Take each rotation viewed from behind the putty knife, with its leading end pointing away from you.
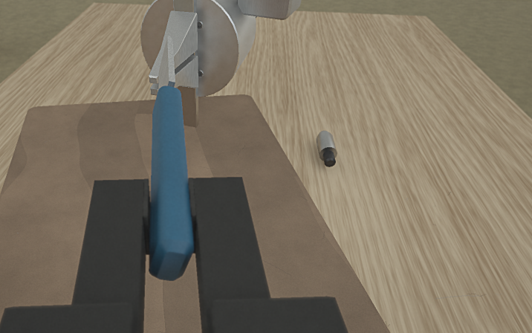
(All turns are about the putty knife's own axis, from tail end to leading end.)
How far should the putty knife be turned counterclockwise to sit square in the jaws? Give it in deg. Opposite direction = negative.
16
